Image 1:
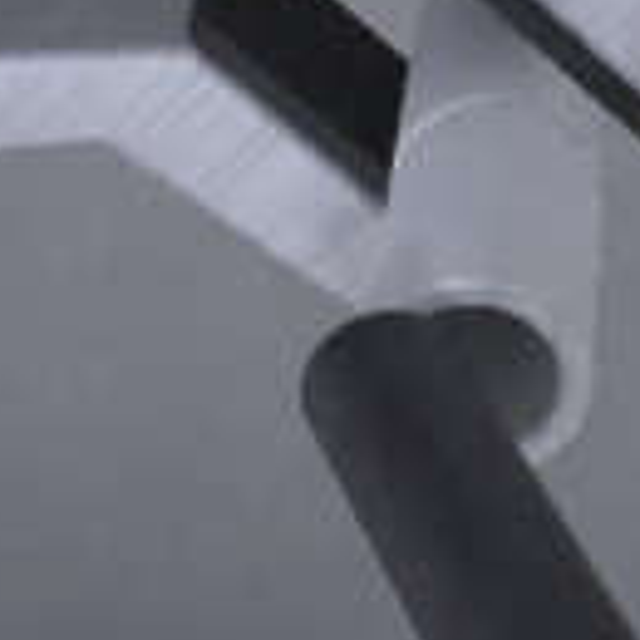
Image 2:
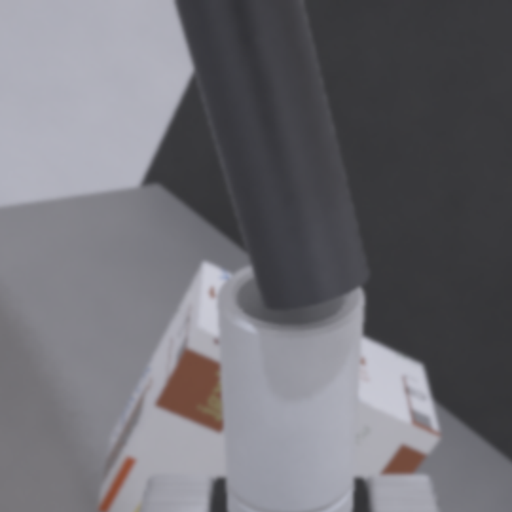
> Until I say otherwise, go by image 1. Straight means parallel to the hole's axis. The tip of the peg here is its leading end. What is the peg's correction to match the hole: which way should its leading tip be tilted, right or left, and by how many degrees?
Right, 21 degrees
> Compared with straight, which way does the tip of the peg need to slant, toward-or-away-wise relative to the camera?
Toward the camera
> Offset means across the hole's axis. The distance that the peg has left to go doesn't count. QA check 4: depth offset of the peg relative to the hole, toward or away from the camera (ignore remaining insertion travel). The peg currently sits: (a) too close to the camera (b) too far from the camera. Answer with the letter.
a
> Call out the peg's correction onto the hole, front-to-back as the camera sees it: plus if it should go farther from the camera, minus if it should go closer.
+1 mm
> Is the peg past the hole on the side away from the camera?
No
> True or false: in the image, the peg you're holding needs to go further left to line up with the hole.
False
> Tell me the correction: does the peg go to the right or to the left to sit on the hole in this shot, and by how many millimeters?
To the right, 5 millimeters
